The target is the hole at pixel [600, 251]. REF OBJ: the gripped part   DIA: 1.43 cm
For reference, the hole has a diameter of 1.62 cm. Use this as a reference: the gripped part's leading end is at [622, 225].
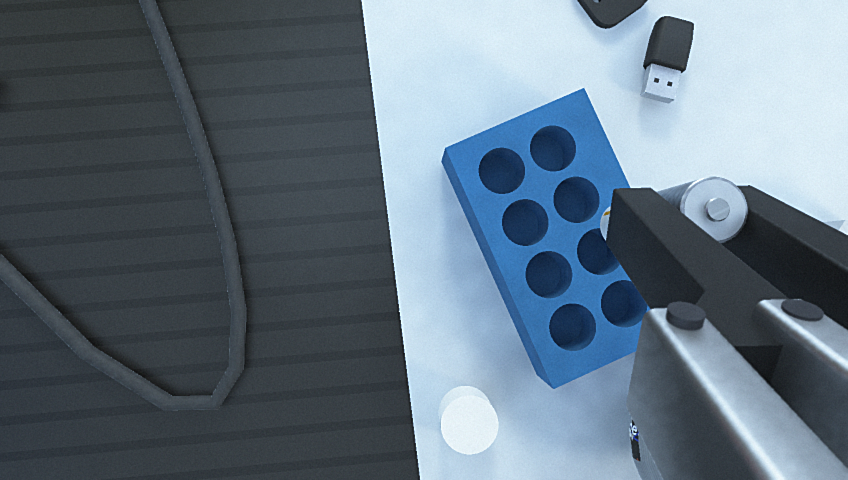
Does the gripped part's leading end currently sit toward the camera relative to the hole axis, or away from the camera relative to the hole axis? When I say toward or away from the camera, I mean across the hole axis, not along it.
away
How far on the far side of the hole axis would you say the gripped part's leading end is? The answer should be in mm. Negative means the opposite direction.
1
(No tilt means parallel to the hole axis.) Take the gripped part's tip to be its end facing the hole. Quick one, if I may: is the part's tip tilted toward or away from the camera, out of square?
Away
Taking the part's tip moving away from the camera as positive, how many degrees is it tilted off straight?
2.1°
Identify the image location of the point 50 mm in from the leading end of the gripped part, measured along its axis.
[714, 210]
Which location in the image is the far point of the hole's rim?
[623, 248]
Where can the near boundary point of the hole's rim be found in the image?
[577, 254]
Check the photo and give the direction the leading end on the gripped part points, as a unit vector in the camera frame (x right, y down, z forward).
[0.01, 0.04, 1.00]
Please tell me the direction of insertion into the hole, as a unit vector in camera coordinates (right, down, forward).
[-0.03, 0.05, 1.00]
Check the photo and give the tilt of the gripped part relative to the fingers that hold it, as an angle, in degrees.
27.2 deg
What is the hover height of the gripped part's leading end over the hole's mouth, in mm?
18 mm
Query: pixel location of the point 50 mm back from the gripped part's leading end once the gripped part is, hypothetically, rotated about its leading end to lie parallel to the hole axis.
[723, 205]
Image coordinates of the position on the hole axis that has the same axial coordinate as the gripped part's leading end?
[622, 249]
